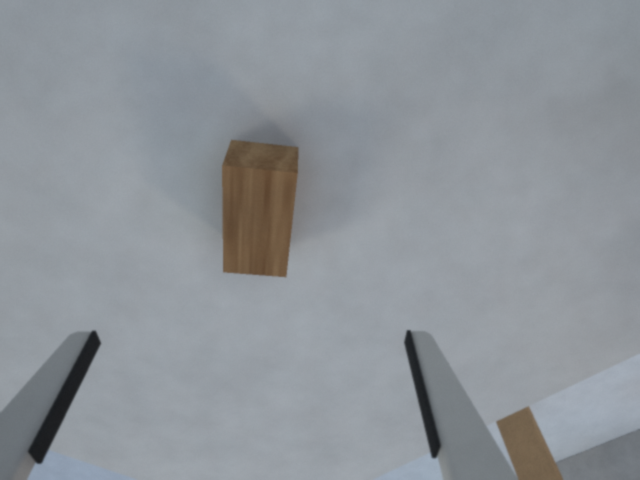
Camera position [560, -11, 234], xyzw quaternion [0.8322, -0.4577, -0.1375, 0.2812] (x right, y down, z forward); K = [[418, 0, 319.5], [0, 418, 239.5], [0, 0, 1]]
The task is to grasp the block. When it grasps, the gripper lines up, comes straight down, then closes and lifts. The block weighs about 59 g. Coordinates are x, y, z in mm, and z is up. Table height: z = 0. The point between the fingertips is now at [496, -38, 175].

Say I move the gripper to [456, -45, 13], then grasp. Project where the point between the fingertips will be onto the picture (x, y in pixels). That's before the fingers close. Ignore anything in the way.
[260, 160]

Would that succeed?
Yes.

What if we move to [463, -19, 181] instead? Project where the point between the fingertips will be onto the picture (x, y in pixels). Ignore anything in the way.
[105, 411]

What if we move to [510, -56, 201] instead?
[380, 452]
